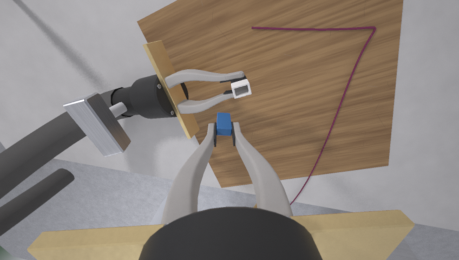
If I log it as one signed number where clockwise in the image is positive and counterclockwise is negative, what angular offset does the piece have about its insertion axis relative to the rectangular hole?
21°

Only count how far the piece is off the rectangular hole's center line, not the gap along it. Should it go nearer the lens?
Yes

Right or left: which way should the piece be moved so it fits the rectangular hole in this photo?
right

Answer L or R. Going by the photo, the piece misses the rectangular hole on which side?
L

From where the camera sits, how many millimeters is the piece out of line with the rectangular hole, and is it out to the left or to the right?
19 mm, to the left

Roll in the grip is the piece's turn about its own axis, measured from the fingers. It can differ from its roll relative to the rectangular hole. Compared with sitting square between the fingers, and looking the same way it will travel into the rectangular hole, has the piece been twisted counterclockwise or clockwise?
clockwise

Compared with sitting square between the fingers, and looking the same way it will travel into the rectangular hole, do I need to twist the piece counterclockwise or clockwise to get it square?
counterclockwise
